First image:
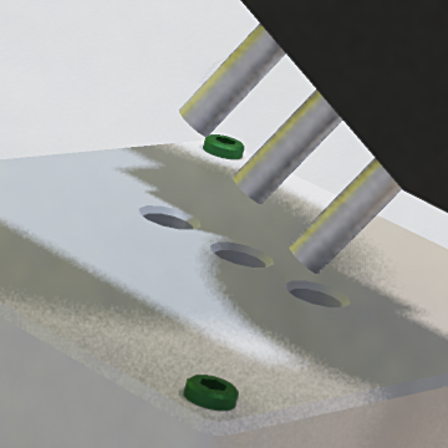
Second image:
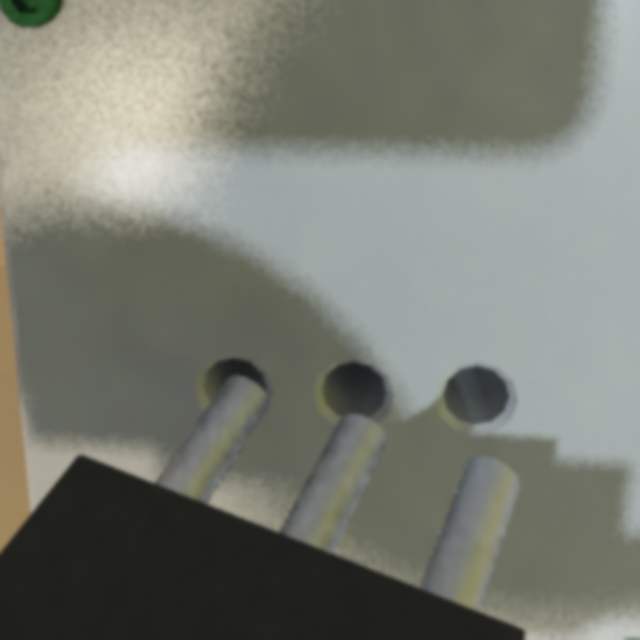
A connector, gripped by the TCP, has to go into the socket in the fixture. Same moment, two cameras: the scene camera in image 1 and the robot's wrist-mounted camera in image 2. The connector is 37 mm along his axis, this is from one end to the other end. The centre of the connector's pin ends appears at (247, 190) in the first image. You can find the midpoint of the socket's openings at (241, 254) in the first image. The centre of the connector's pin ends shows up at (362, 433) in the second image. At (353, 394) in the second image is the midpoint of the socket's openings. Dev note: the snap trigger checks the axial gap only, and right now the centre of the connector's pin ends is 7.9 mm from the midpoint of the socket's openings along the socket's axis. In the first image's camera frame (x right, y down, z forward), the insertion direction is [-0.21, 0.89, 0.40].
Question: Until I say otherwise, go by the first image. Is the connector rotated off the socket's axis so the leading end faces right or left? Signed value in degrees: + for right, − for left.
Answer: -29

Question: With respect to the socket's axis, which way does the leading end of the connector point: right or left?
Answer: left

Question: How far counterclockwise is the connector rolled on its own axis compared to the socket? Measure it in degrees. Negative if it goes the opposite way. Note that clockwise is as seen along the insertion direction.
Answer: -2

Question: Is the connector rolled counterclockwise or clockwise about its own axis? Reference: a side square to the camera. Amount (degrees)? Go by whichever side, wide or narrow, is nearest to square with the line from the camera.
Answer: clockwise, 31 deg

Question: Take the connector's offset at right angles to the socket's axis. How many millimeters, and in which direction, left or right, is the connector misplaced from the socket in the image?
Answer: 1 mm, left

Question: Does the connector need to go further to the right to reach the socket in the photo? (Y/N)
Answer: Y
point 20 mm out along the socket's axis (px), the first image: (284, 96)
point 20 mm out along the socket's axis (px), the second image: (343, 526)
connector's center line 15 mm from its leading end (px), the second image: (288, 577)
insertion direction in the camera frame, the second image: [0.09, -0.25, 0.96]
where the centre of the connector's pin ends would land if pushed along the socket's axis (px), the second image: (365, 388)
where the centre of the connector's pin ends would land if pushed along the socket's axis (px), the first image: (230, 251)

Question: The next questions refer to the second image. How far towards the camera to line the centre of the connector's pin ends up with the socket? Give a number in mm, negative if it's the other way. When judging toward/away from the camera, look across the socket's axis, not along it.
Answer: -1

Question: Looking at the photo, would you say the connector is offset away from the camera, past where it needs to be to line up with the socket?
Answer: No
